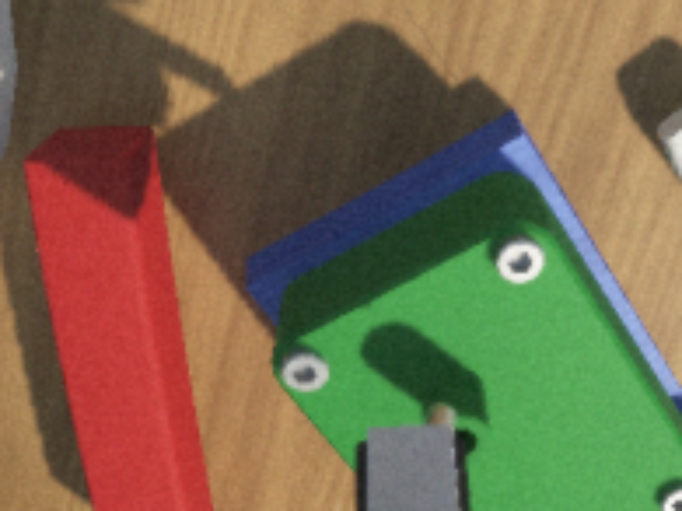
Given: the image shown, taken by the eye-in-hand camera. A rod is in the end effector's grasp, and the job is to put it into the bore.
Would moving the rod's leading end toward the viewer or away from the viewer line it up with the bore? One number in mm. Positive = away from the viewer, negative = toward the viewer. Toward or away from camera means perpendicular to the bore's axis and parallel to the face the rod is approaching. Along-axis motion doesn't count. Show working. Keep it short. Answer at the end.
Leading end at (444, 406), bore at (458, 442)
Gap along the axis ≈ 1.2 mm
Pushed straight in, it lands at (443, 401)
Its miss has a component of 42.6 px toward the viewer
Scale that way ≈ 5.65 px/mm
Offset = 42.6 / 5.65 = 7.5 mm
So: 7.5
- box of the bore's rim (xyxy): [438, 428, 477, 457]
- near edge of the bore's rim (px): (456, 428)
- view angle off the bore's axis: 39°
